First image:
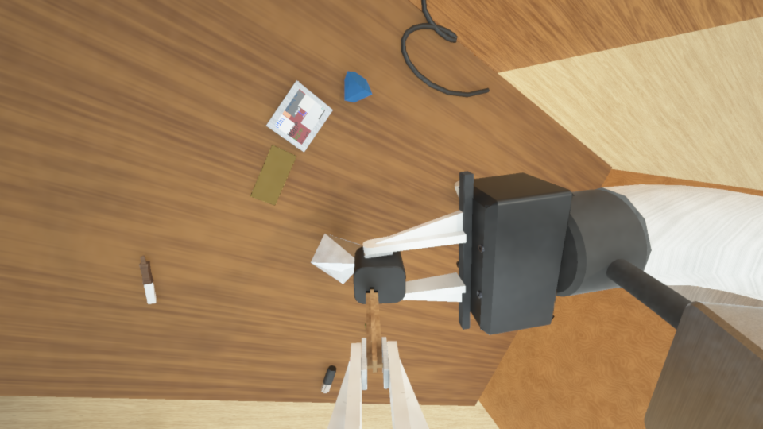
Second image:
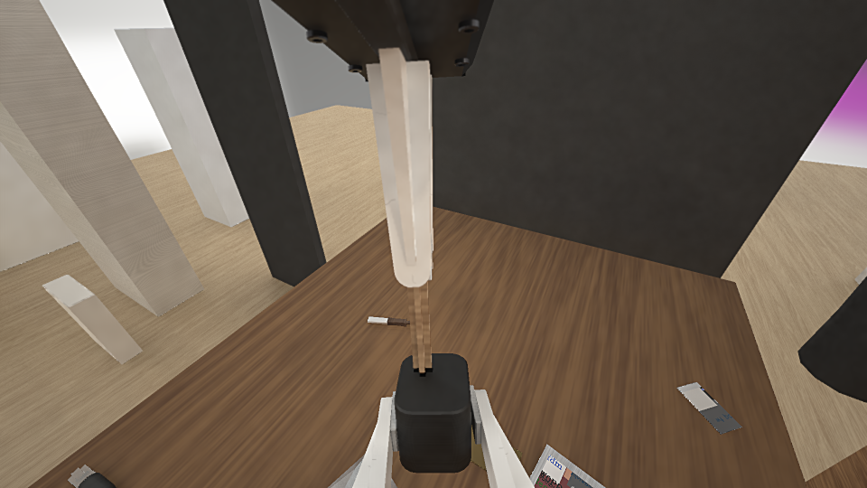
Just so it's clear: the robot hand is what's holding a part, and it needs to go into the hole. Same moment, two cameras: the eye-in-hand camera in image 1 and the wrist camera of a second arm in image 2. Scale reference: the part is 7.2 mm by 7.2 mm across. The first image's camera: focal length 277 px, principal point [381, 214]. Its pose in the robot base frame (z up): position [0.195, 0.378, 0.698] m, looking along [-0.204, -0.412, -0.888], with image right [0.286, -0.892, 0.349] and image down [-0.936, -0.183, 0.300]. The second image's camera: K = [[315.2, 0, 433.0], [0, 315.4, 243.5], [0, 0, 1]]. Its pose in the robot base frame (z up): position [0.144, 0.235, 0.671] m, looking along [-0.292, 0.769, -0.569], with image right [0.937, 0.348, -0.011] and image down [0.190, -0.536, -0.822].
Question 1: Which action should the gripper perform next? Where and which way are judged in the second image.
It's lined up and straight, so slide it straight in.

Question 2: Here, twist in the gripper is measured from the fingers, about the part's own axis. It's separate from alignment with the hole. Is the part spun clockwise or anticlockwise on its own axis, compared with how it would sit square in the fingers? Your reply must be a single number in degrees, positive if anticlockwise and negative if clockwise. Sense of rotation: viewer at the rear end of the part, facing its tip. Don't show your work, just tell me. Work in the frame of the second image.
0
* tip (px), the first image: [372, 294]
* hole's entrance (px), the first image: [371, 292]
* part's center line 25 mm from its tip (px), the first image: [373, 323]
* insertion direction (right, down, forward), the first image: [-0.06, -0.36, 0.93]
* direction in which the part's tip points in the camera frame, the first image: [-0.06, -0.37, 0.93]
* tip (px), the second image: [422, 366]
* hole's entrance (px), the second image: [423, 370]
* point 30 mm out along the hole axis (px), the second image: [419, 302]
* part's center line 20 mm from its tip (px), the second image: [419, 322]
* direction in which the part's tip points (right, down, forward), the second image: [0.04, 0.95, 0.30]
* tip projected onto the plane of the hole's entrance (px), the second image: [423, 370]
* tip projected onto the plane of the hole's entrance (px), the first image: [371, 292]
